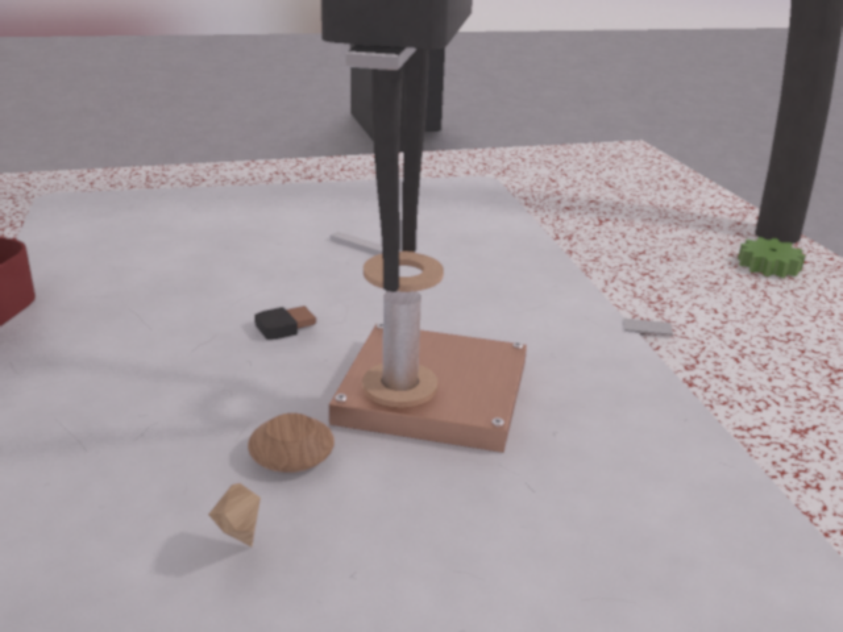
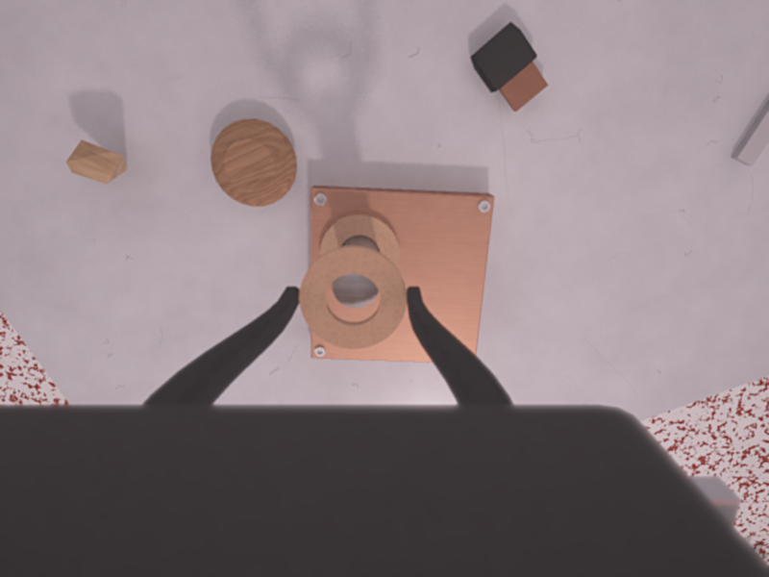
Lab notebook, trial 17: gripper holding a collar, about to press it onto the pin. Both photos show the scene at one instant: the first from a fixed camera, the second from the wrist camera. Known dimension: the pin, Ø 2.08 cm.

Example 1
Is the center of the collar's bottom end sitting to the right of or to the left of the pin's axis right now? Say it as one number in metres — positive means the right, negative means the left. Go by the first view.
0.000
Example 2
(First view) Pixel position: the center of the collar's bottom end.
[403, 274]
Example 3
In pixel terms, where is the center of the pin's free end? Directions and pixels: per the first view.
[402, 296]
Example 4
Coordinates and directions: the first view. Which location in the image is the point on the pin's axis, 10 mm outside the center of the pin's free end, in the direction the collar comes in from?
[402, 279]
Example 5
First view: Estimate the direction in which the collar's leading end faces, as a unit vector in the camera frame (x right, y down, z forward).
[-0.04, 0.88, 0.47]
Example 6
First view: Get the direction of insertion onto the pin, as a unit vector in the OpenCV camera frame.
[-0.04, 0.88, 0.47]
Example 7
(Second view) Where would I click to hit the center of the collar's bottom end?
[353, 296]
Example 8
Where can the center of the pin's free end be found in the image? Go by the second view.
[355, 286]
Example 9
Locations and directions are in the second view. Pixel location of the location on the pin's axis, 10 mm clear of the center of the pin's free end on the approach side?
[354, 293]
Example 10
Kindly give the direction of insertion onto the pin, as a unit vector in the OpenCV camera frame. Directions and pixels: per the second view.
[-0.01, -0.32, 0.95]
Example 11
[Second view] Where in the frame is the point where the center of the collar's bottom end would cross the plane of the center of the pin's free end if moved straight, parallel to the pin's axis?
[355, 286]
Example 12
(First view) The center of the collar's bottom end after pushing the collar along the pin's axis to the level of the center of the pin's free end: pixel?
[402, 296]
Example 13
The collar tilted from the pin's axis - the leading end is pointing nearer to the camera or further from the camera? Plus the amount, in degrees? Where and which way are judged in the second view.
0°
